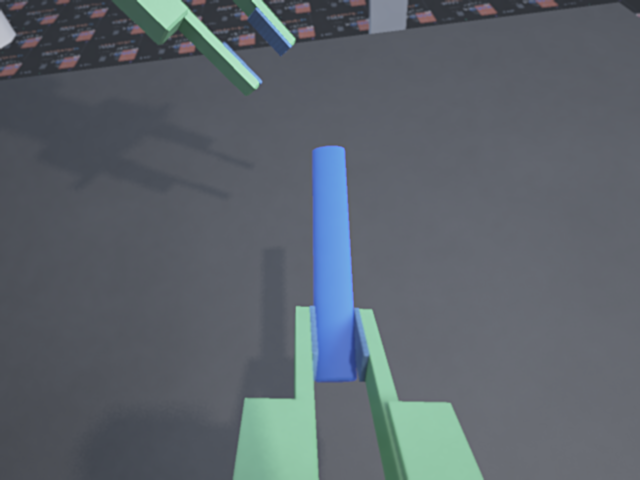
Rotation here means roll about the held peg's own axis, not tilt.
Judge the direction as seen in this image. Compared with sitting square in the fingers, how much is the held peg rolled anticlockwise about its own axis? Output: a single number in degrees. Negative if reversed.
+10.3
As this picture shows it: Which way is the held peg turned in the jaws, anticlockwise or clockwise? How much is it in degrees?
Anticlockwise, 10.3°
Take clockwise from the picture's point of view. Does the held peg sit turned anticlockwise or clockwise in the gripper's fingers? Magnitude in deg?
Anticlockwise, 10.3°
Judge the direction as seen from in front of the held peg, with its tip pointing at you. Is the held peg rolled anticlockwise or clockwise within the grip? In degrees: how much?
Clockwise, 10.3°
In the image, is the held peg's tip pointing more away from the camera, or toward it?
Away
